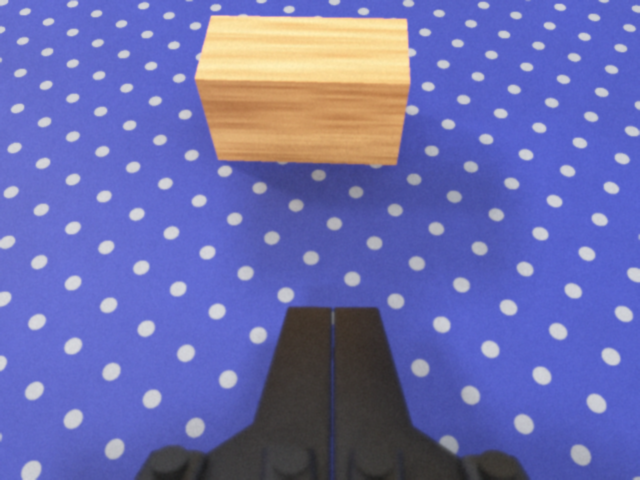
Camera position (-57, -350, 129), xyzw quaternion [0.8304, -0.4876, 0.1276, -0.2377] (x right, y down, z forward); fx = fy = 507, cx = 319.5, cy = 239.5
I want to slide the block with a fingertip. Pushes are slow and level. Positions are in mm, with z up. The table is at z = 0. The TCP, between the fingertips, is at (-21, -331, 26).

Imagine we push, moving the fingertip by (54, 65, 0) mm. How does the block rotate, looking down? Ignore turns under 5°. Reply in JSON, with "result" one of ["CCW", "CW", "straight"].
{"result": "CW"}

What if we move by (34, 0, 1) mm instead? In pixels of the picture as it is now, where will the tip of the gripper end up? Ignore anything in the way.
(399, 211)

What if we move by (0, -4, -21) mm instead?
(345, 365)
